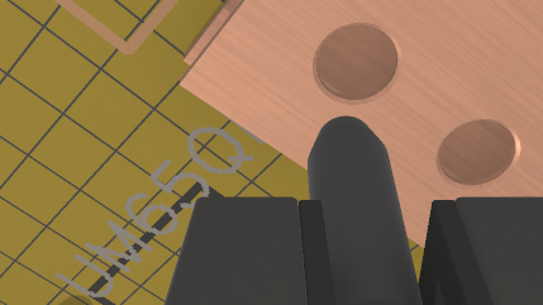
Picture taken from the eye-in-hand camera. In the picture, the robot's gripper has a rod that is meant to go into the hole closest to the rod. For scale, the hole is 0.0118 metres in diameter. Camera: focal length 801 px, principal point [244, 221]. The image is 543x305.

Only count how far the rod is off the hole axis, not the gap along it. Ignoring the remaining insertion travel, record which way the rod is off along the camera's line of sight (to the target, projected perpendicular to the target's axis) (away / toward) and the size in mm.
Toward, 1.1 mm
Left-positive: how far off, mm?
3.7 mm
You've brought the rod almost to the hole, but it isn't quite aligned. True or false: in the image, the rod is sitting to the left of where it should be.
True
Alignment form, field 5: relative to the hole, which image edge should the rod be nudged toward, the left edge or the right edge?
Right edge
